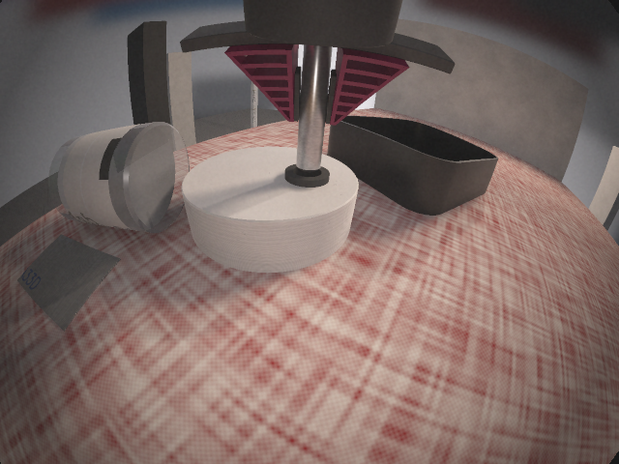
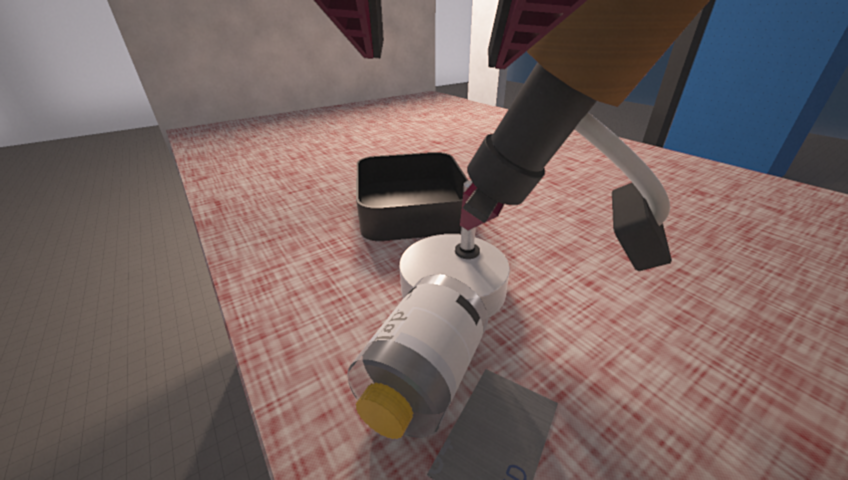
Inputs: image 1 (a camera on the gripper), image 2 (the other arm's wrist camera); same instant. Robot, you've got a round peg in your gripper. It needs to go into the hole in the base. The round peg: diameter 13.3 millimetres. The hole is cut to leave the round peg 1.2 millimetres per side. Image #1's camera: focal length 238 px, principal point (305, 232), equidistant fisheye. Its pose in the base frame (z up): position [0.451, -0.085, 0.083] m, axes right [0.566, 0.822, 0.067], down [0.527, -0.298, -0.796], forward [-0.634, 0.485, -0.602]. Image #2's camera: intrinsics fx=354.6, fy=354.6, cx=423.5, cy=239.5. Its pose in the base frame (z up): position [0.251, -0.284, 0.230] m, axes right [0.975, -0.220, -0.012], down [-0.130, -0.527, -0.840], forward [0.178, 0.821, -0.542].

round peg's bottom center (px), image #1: (308, 169)
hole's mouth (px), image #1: (307, 171)
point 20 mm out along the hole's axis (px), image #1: (310, 136)
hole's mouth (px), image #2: (467, 248)
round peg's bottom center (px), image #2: (467, 247)
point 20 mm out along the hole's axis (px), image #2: (468, 231)
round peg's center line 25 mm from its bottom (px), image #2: (468, 225)
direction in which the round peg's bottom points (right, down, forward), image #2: [0.01, 0.84, 0.54]
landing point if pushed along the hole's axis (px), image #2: (467, 248)
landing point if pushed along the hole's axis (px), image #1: (307, 171)
